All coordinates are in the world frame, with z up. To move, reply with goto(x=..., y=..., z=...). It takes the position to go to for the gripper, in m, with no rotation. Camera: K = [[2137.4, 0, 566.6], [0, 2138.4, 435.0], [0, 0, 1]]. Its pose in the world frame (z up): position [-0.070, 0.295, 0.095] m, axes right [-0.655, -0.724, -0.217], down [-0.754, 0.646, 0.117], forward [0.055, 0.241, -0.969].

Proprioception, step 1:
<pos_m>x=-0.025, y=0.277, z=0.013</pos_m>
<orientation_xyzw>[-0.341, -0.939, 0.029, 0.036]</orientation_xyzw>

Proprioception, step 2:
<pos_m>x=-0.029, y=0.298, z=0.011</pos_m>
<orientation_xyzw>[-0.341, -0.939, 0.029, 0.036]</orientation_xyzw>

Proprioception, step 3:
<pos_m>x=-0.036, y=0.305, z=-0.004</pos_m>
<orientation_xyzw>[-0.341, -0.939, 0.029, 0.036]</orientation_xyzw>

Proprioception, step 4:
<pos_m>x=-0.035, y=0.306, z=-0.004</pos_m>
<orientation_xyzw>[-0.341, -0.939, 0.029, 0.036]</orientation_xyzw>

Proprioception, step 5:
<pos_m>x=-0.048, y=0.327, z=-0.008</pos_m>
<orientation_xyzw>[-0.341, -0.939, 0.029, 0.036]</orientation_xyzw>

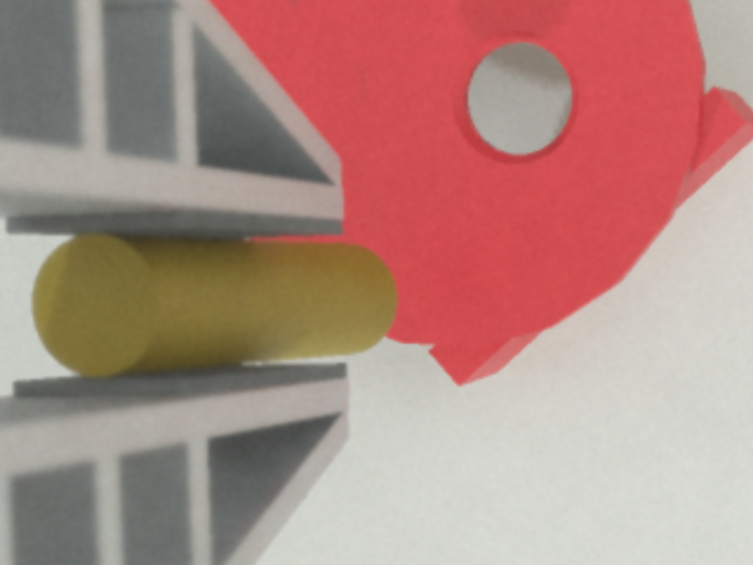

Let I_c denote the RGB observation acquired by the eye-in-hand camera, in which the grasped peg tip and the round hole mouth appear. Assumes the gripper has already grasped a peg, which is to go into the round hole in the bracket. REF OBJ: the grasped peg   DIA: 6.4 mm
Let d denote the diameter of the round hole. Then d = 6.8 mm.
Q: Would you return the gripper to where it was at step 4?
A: goto(x=-0.035, y=0.306, z=-0.004)
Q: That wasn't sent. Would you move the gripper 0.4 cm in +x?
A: goto(x=-0.044, y=0.327, z=-0.008)
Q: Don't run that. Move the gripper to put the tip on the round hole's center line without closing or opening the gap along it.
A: goto(x=-0.044, y=0.313, z=-0.008)
